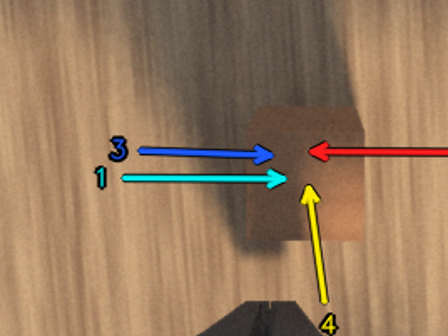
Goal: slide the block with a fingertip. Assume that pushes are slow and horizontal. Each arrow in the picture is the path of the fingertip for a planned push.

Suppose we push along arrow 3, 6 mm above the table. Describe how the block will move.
It slides along with almost no turn.
